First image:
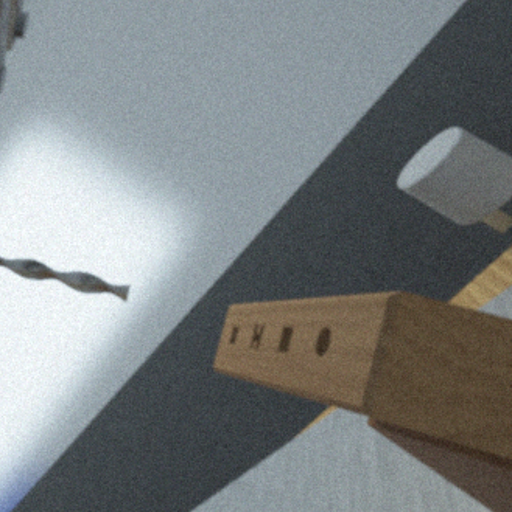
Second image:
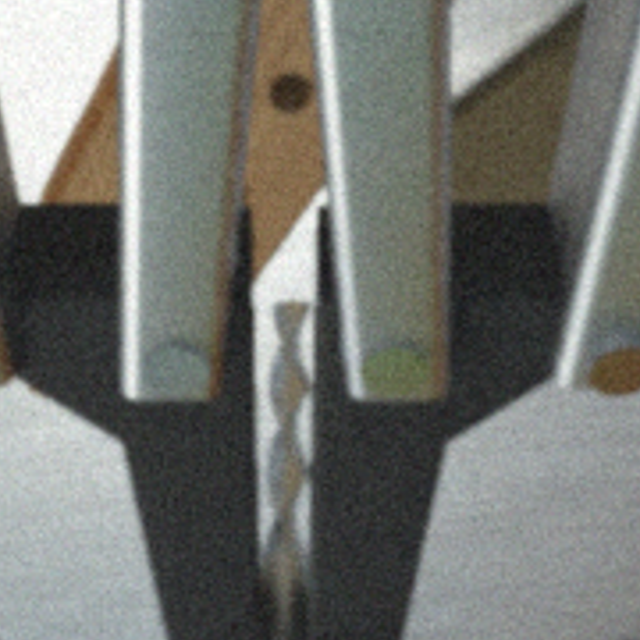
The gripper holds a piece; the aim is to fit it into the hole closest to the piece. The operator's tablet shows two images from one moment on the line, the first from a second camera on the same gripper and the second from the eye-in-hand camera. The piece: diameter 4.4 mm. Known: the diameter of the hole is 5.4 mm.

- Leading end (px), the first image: (128, 293)
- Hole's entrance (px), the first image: (322, 342)
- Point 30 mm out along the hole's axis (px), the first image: (156, 296)
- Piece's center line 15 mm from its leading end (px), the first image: (52, 274)
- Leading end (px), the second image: (291, 306)
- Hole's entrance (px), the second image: (291, 94)
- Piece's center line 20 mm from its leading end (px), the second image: (287, 457)
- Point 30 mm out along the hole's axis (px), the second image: (292, 262)
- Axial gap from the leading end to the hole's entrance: 35 mm
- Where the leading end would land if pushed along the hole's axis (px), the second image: (290, 107)
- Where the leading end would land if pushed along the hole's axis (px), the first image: (317, 346)
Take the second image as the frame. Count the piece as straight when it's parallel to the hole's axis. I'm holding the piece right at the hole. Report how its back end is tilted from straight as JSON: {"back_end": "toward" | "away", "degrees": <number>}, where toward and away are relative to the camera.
{"back_end": "away", "degrees": 5}
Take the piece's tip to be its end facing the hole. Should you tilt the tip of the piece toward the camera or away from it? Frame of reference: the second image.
away
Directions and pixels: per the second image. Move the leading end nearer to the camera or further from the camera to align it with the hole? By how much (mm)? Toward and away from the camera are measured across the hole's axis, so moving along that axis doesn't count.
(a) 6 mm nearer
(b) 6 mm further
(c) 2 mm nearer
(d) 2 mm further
c
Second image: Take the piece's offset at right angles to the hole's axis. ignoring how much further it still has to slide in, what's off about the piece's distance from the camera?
it's too far
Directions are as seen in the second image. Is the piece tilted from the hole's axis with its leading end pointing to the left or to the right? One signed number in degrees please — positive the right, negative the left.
1
